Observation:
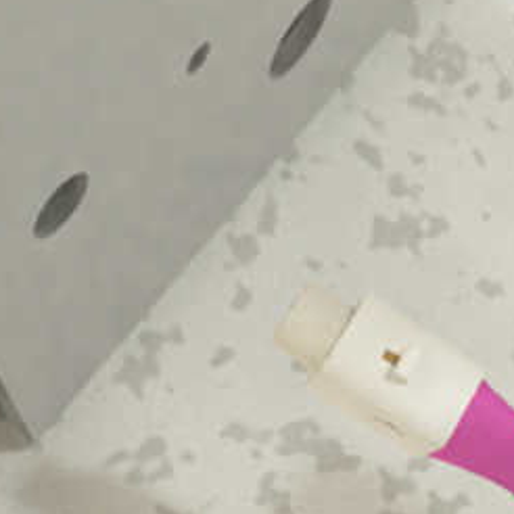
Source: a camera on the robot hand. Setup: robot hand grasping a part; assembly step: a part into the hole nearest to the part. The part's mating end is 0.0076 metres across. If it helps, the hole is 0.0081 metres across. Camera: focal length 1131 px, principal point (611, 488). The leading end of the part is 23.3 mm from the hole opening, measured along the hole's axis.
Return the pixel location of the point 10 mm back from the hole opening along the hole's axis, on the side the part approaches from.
(150, 268)
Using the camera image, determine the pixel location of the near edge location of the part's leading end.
(290, 310)
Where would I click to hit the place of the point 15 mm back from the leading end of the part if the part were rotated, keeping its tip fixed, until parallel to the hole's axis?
(414, 399)
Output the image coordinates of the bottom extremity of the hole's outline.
(36, 239)
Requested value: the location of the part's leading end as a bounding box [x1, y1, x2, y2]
[268, 278, 310, 342]
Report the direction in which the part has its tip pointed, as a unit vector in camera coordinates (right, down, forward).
[-0.79, -0.51, -0.33]
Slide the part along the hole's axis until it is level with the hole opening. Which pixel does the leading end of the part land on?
(81, 163)
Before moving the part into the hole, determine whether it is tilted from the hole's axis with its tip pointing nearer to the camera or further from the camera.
Nearer
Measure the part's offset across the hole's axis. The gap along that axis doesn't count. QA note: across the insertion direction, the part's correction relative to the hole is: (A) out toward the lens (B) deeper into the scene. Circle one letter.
B
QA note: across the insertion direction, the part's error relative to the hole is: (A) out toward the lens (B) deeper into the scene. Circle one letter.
A
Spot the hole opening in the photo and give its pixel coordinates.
(61, 206)
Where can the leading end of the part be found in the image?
(289, 310)
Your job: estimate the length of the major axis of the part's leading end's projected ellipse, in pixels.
76
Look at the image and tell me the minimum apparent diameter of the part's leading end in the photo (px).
2
